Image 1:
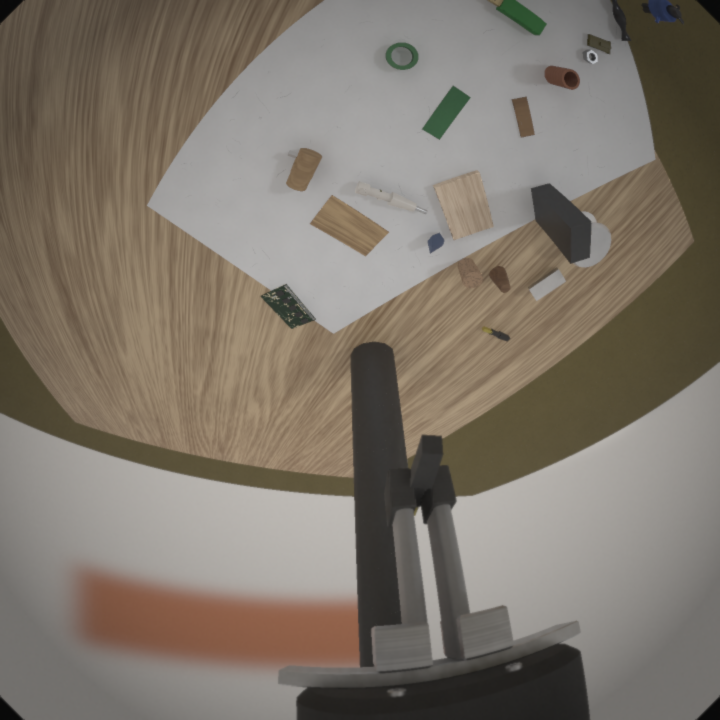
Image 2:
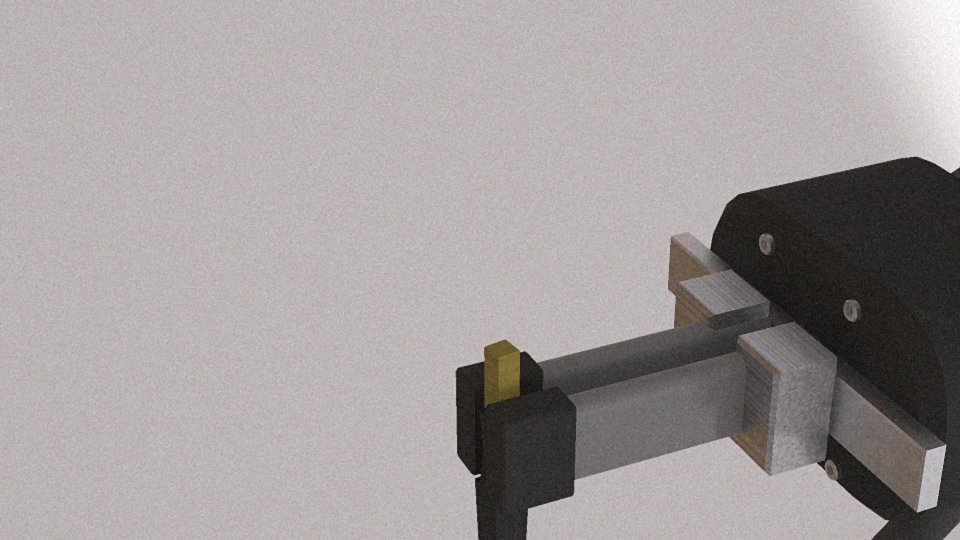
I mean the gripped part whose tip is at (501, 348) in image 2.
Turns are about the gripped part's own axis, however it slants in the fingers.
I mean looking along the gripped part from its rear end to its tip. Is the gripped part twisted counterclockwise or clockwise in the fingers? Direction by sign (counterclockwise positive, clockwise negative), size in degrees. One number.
-9
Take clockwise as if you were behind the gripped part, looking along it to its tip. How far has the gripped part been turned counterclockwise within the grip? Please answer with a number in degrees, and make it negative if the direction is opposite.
-9
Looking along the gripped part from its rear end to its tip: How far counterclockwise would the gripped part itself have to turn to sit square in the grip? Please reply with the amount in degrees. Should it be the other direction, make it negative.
9
